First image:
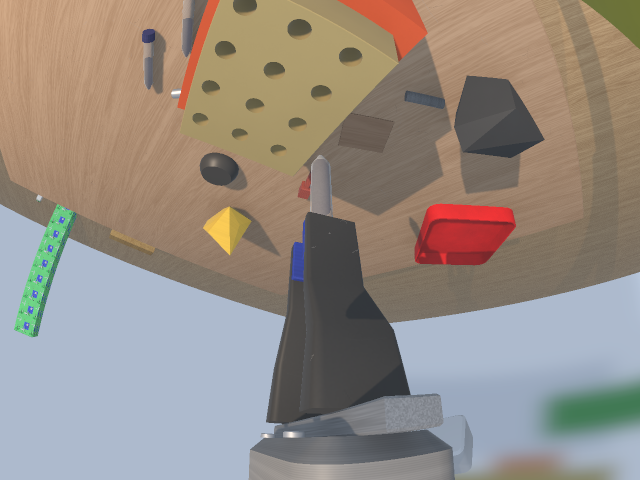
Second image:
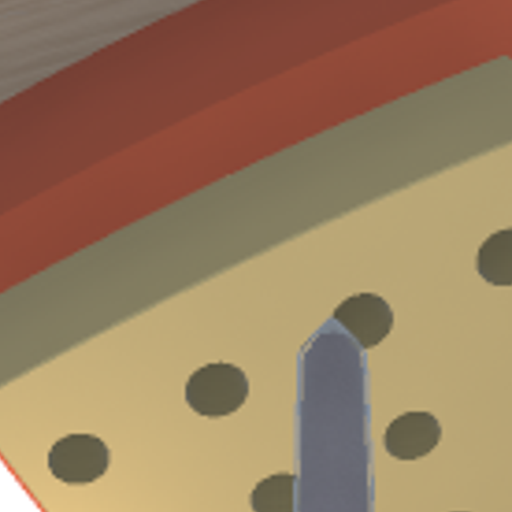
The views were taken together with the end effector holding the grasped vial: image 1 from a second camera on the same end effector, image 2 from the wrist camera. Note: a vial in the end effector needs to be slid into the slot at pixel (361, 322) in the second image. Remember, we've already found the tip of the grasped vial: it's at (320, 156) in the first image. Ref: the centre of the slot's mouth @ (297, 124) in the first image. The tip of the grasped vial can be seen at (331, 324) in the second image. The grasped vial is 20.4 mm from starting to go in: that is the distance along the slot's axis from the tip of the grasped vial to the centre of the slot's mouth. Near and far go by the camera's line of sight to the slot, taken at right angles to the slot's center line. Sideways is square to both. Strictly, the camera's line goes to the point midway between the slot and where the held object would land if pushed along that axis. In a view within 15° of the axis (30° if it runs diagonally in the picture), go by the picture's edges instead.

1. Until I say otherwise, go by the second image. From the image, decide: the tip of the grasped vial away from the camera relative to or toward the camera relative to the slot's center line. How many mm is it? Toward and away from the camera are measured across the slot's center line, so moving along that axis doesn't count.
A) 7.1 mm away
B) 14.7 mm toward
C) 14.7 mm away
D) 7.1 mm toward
B
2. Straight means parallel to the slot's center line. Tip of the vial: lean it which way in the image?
Left
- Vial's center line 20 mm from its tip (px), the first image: (320, 181)
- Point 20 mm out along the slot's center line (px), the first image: (292, 149)
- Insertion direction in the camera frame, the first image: [0.10, -0.90, 0.43]
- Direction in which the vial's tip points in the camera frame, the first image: [0.00, -0.79, 0.62]
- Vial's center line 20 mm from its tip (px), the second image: (333, 415)
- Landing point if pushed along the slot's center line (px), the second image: (302, 263)
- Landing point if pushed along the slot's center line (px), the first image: (324, 130)
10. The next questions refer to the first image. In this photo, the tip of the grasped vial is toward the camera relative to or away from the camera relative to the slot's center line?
Away
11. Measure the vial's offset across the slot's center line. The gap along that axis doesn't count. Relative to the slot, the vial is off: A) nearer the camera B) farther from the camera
B
